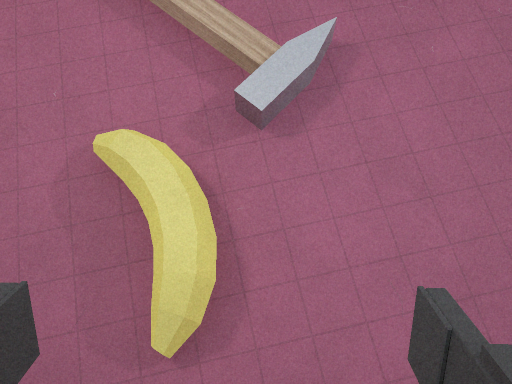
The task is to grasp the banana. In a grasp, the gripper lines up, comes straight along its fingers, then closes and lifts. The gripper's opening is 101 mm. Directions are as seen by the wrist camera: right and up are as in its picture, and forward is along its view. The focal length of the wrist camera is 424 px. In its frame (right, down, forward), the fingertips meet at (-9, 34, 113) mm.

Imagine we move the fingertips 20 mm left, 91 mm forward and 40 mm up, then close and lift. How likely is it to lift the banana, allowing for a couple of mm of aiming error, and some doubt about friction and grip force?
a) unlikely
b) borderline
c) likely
b

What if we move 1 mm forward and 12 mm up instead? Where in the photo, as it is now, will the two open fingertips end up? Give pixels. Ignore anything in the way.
(36, 273) and (410, 278)

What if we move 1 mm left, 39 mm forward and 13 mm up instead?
(88, 250) and (368, 254)

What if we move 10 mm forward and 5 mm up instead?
(52, 290) and (398, 294)

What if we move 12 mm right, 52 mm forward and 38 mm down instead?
(133, 376) and (392, 380)

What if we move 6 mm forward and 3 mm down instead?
(45, 322) and (403, 327)

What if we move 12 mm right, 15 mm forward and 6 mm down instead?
(99, 324) and (433, 329)
